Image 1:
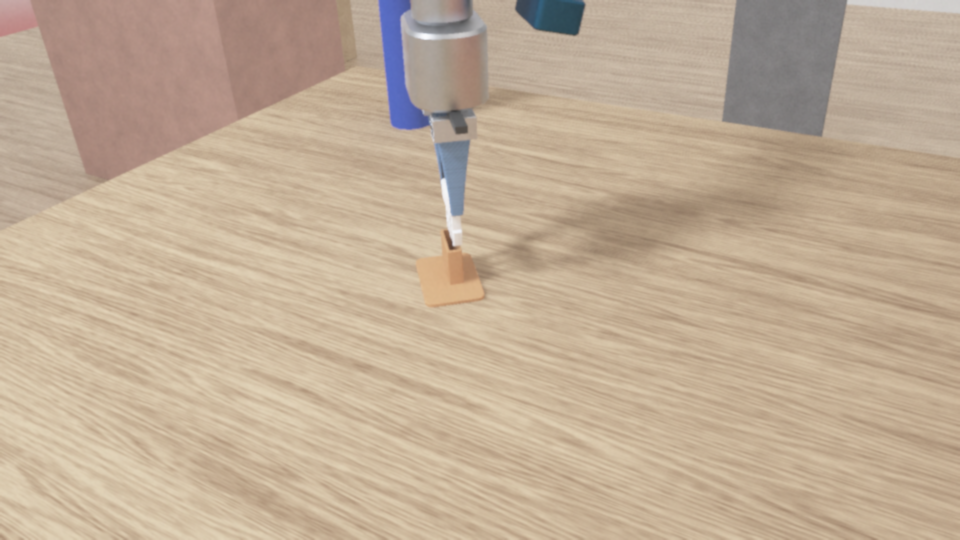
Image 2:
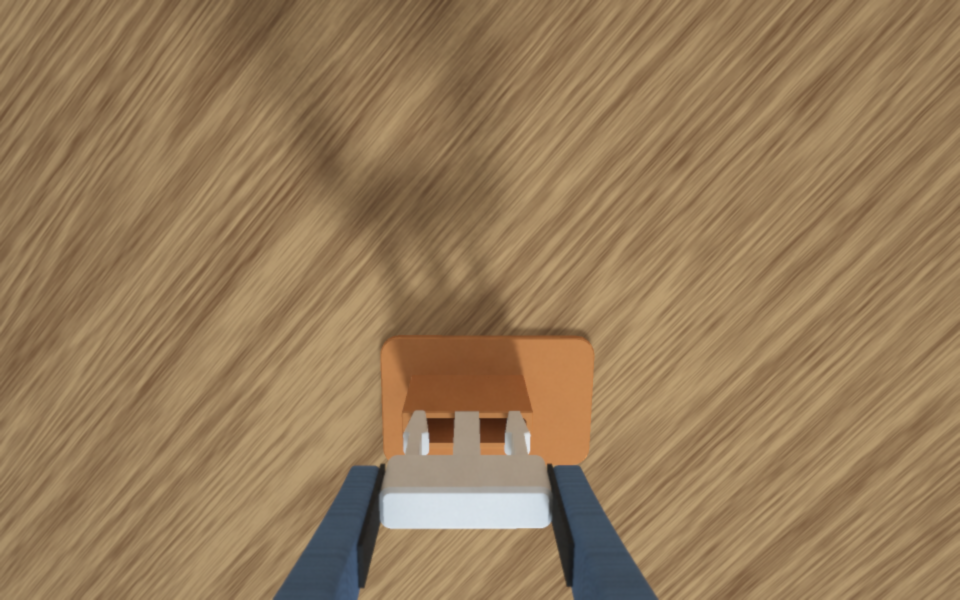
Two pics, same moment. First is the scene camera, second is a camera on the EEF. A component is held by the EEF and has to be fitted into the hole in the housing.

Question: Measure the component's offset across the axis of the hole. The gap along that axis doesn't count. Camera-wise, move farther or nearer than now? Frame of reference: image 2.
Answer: Farther
